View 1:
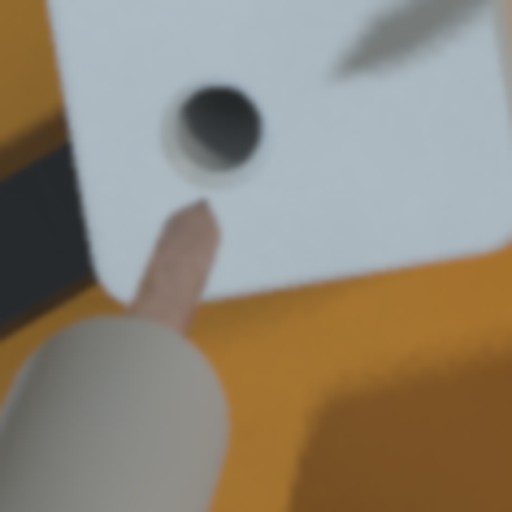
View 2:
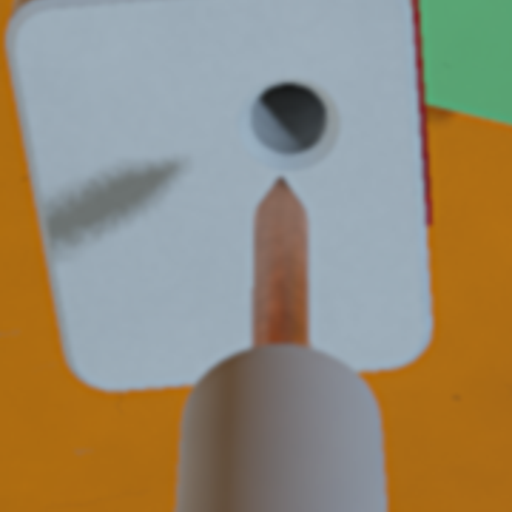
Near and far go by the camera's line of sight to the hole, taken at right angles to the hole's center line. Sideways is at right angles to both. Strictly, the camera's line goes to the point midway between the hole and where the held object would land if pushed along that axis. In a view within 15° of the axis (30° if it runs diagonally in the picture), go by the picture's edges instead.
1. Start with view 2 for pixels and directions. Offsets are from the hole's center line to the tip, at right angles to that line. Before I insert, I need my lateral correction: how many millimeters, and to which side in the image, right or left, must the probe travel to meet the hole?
0.6 mm, right
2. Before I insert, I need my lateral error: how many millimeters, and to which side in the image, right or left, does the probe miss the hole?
0.6 mm, left
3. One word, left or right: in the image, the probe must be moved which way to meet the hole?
right
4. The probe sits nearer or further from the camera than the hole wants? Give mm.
Nearer, 0.8 mm.
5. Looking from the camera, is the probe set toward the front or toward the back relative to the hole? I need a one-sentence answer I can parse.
It is set toward the front.
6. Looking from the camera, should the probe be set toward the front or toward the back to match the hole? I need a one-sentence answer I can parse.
It should be set toward the back.
